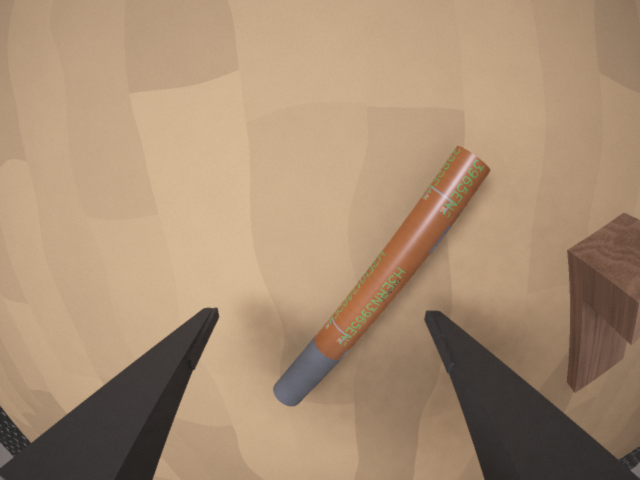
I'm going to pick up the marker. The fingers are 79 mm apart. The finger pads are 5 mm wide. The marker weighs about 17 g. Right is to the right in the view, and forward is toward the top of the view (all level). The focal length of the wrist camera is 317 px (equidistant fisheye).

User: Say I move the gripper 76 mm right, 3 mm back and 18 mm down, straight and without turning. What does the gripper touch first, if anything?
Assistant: The marker

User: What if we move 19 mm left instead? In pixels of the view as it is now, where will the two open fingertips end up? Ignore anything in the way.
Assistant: (175, 309) and (376, 316)

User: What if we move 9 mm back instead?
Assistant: (221, 330) and (419, 333)

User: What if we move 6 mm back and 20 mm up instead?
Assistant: (206, 356) and (436, 359)
